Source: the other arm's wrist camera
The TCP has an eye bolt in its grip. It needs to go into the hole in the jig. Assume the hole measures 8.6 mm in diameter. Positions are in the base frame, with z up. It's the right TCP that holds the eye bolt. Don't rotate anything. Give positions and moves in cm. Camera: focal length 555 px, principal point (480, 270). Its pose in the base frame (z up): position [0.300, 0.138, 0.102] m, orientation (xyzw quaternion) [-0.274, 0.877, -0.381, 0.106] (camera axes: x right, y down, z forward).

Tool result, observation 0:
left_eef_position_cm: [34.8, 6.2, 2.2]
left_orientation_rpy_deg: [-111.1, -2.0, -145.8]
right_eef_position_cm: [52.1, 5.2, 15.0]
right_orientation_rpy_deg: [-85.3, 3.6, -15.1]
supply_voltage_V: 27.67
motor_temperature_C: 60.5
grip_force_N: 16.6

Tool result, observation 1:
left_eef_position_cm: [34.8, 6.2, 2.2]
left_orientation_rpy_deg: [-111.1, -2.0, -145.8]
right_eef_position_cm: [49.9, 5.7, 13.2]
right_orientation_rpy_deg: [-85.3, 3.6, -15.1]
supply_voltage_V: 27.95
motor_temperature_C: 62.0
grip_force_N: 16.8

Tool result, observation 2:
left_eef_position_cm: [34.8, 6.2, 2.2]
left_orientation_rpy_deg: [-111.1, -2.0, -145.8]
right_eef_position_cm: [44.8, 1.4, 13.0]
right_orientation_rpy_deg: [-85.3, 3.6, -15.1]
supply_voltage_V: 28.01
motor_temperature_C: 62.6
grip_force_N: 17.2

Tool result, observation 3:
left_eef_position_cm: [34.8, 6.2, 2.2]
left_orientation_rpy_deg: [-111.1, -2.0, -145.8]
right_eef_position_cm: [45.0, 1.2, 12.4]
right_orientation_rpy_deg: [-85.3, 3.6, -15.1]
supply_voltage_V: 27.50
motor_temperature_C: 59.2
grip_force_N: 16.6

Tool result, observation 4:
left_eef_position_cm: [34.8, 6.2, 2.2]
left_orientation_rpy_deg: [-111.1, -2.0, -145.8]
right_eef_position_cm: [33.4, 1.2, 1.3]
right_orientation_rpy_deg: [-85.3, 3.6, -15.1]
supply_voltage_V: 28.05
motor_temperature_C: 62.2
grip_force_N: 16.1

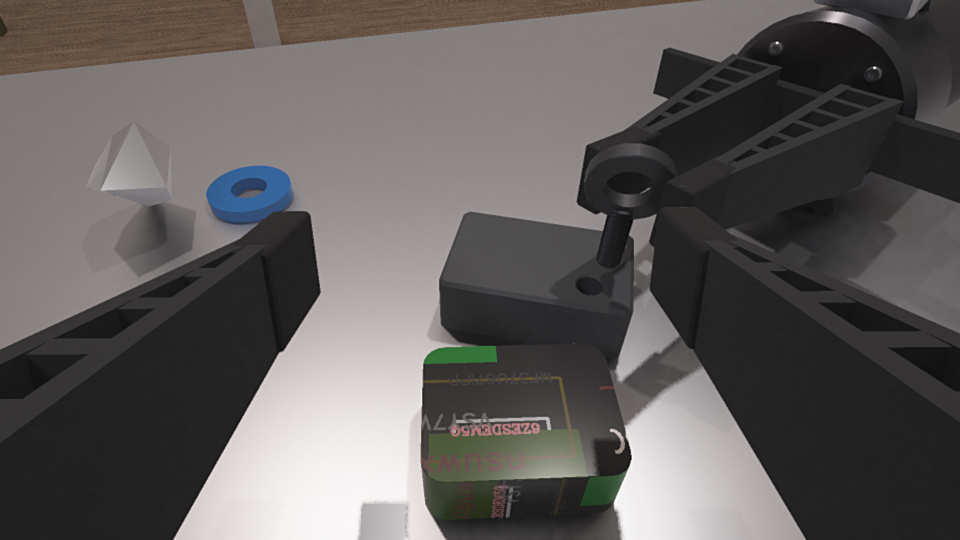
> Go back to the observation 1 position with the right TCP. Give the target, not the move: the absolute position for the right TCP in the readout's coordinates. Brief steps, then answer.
Now at [33.4, 1.2, 1.3]
Move by [16.5, 4.5, 11.9]
x: 33.4 + 16.5 = 49.9
y: 1.2 + 4.5 = 5.7
z: 1.3 + 11.9 = 13.2
Answer: [49.9, 5.7, 13.2]

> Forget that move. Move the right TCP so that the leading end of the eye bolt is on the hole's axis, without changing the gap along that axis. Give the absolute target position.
[33.6, 1.9, 1.3]

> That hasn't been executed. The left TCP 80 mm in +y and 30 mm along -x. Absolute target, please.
[31.8, 14.2, 2.2]
